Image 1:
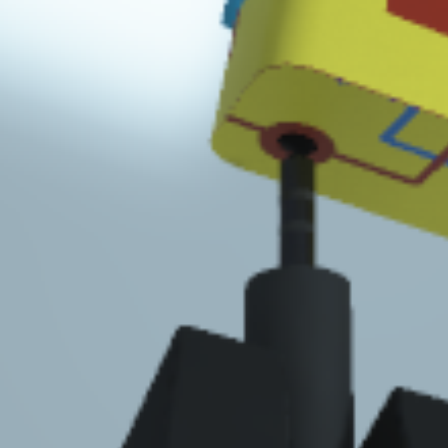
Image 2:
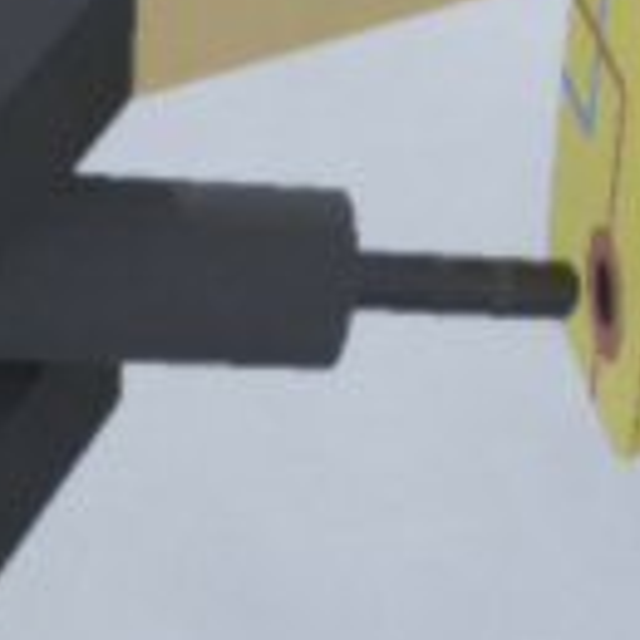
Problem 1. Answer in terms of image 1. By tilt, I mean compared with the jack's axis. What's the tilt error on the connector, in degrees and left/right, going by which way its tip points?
9° left
